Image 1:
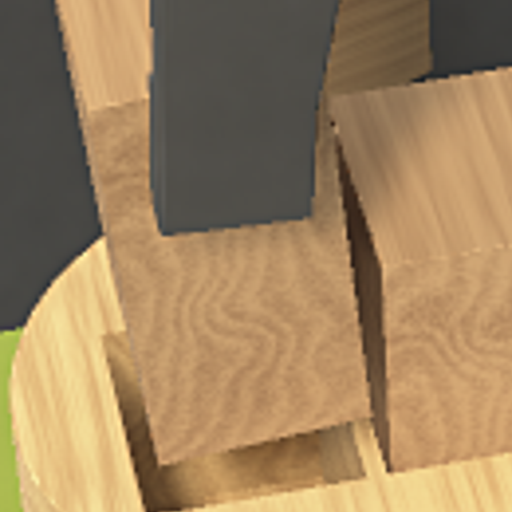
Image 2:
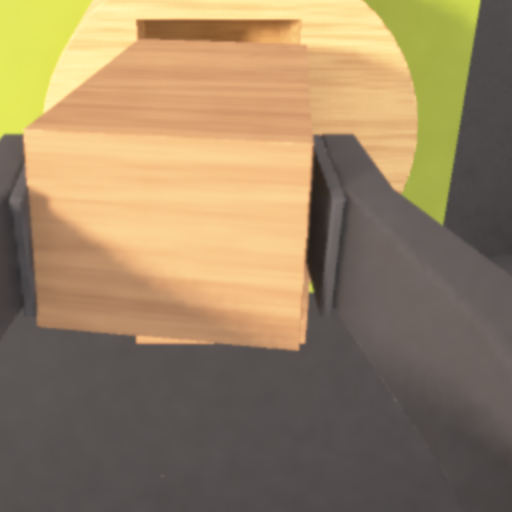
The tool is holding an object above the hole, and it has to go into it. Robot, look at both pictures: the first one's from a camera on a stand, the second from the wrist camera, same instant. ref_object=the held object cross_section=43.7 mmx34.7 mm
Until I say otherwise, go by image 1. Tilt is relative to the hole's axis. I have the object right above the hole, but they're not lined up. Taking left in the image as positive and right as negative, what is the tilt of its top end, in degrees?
3.5°
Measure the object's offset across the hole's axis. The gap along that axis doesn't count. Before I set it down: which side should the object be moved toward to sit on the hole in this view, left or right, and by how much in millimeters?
Left, 2 millimeters
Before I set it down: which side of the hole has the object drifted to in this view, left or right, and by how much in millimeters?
Right, 2 millimeters
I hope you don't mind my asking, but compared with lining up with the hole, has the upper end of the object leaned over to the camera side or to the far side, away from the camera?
Camera side
